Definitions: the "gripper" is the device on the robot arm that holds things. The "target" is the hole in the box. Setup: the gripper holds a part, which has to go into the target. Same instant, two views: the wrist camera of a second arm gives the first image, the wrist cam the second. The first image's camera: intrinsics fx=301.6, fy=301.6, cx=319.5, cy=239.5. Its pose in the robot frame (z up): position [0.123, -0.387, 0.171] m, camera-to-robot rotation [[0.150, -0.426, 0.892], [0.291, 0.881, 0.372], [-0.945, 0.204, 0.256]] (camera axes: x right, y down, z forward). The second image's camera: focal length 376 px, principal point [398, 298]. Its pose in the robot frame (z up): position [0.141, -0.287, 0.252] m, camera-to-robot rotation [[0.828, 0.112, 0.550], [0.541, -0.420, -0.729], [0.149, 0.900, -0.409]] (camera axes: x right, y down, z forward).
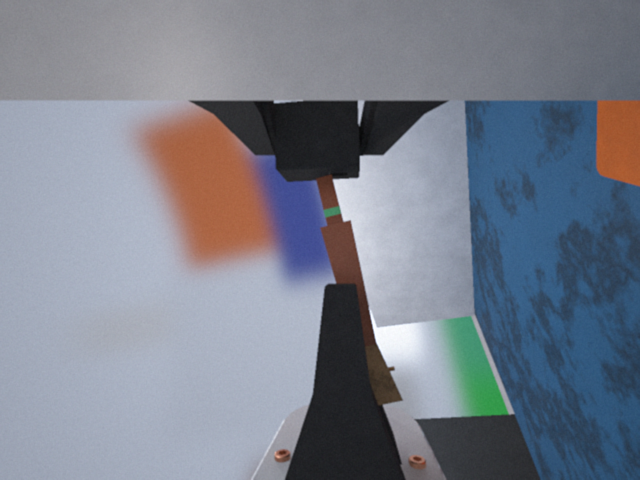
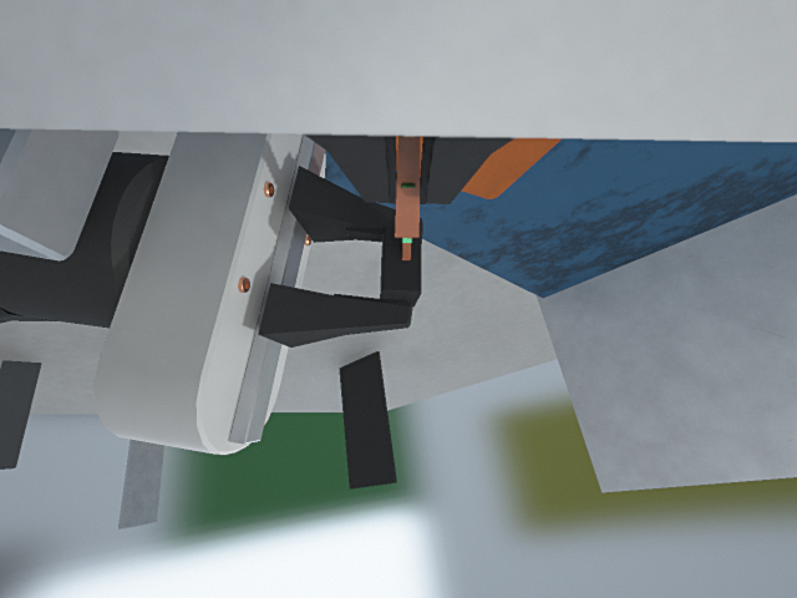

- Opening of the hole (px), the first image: [338, 174]
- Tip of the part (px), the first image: [324, 178]
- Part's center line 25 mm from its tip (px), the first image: [344, 260]
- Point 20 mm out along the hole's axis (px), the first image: [340, 243]
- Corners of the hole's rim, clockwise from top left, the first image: [329, 173], [347, 172], [347, 175], [329, 176]
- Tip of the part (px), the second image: [406, 254]
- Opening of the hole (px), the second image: [405, 243]
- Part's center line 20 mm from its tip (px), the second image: [407, 214]
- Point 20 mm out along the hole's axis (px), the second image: [412, 214]
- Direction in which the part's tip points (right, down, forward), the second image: [0.01, 0.47, 0.88]
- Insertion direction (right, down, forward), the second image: [-0.09, 0.27, 0.96]
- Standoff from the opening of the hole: 0.7 mm
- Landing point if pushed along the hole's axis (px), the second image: [406, 255]
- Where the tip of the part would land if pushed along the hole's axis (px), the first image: [324, 175]

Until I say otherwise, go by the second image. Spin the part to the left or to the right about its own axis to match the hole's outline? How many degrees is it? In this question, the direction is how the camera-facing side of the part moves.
1.3° right

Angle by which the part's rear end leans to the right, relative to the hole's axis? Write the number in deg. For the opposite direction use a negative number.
-8.0

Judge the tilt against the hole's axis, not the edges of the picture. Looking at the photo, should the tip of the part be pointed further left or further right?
It should be pointed further left.

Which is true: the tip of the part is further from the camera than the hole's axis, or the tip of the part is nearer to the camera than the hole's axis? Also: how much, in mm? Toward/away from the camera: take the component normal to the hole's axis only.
4.0 mm nearer

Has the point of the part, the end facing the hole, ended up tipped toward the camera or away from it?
Toward the camera

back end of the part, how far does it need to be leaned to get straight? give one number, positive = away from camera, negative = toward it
-11.1°

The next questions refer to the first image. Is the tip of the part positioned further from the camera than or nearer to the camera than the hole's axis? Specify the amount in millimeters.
0.8 mm further

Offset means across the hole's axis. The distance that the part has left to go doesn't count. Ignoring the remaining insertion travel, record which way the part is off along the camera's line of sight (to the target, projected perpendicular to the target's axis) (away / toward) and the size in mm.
Away, 0.8 mm
